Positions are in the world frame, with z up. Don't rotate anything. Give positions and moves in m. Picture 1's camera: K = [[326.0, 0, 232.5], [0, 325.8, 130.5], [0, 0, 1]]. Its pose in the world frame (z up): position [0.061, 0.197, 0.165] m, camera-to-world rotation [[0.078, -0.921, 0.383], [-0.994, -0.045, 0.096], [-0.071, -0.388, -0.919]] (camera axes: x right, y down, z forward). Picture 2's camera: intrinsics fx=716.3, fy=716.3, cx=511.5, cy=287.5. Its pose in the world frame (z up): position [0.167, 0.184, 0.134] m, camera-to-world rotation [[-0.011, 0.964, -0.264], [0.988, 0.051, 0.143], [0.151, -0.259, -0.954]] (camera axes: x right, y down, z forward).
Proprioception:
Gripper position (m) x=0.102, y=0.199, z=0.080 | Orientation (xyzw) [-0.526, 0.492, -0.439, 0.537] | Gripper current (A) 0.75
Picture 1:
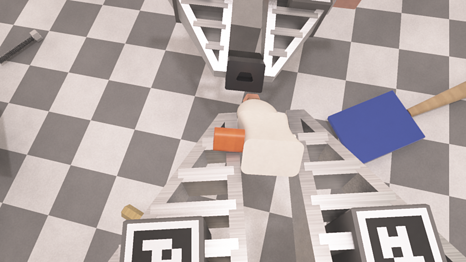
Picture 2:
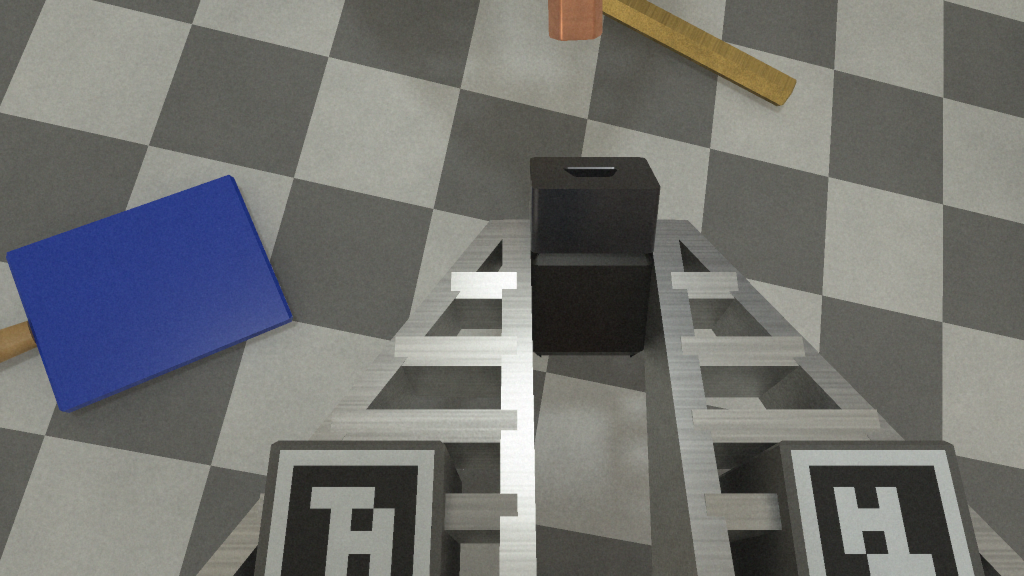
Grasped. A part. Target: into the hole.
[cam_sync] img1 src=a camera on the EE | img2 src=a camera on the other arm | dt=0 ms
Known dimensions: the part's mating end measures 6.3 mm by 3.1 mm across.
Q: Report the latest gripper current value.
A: 0.75 A
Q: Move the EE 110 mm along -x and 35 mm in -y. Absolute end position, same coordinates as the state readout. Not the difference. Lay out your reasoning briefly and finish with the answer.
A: Now at x=0.102, y=0.199, z=0.080
Move by x=-0.110, y=-0.035, z=0.000
x: 0.102 - 0.110 = -0.008
y: 0.199 - 0.035 = 0.164
z: 0.080 + 0.000 = 0.080
Answer: x=-0.008, y=0.164, z=0.080
